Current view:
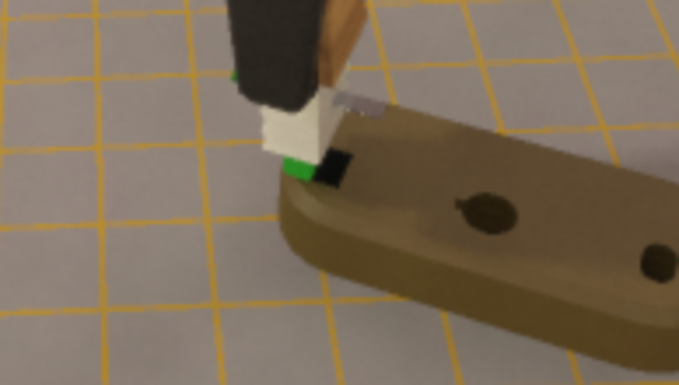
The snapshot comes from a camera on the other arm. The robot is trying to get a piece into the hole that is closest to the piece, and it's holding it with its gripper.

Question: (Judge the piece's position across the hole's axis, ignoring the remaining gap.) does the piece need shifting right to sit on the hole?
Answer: yes
